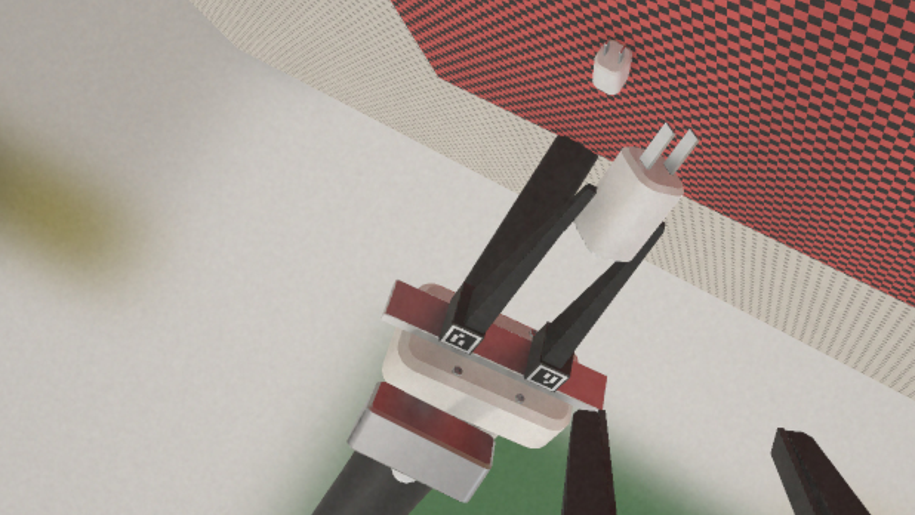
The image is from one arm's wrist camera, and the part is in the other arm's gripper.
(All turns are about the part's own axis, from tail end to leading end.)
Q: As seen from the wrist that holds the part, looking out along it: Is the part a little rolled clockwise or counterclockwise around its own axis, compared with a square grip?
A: clockwise
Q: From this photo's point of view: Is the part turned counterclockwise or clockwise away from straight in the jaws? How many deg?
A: counterclockwise, 28°
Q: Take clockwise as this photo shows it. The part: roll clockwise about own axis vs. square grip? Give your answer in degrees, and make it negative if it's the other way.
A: -28
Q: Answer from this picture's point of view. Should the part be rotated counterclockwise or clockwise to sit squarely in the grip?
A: clockwise
